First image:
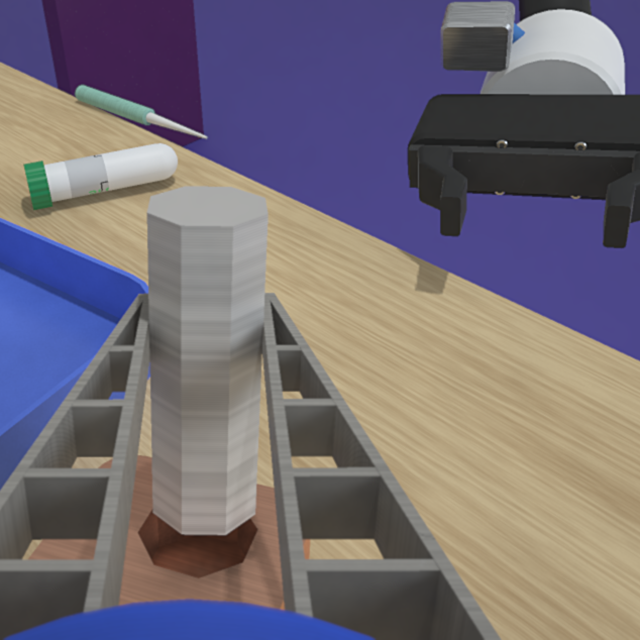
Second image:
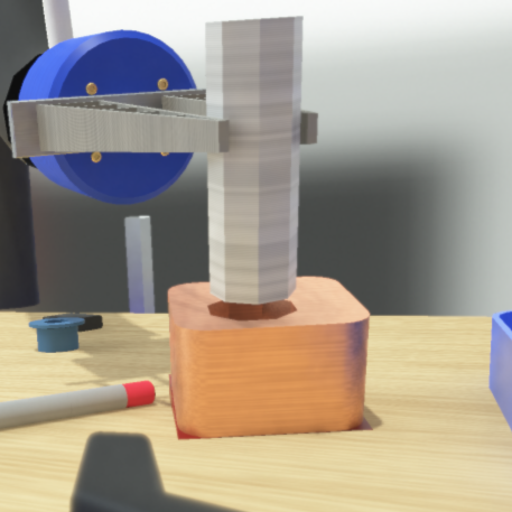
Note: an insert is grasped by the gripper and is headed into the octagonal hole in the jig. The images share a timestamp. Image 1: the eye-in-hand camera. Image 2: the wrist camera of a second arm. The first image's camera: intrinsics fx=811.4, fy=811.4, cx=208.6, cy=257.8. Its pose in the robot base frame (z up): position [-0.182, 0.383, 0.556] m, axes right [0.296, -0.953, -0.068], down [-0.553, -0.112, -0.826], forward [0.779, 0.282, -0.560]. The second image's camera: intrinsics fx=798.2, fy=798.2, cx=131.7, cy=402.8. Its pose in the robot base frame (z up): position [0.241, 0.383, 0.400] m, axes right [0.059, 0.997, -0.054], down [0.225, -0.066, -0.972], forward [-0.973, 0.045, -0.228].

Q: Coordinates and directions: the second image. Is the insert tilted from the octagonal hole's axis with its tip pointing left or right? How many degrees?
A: 0°
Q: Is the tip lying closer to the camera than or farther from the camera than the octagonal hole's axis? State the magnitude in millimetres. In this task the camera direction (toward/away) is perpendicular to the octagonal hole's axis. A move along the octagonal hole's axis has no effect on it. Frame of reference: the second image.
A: 4.8 mm closer
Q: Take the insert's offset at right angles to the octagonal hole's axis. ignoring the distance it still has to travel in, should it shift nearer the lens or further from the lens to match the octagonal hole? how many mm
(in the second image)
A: further from the lens, 4.8 mm
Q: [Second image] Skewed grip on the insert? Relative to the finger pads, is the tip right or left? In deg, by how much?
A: 1° right
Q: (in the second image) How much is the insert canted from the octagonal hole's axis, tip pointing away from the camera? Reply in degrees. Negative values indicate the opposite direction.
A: +3
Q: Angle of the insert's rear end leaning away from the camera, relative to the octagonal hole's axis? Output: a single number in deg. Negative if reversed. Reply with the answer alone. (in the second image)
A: -3
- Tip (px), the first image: [204, 499]
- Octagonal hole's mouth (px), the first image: [197, 531]
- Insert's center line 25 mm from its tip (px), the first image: [205, 424]
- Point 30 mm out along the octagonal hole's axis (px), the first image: [196, 445]
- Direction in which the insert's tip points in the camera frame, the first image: [-0.01, 0.92, 0.40]
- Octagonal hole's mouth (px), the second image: [251, 307]
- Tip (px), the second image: [253, 291]
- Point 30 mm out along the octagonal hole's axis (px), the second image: [251, 225]
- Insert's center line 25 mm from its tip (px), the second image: [253, 220]
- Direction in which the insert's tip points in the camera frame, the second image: [0.06, 0.90, 0.42]
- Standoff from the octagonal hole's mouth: 7.6 mm
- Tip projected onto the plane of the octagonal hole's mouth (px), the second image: [252, 311]
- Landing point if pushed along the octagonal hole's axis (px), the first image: [204, 519]
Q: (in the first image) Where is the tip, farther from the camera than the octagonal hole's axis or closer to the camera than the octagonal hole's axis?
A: Farther
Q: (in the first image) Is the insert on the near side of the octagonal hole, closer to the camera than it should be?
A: No
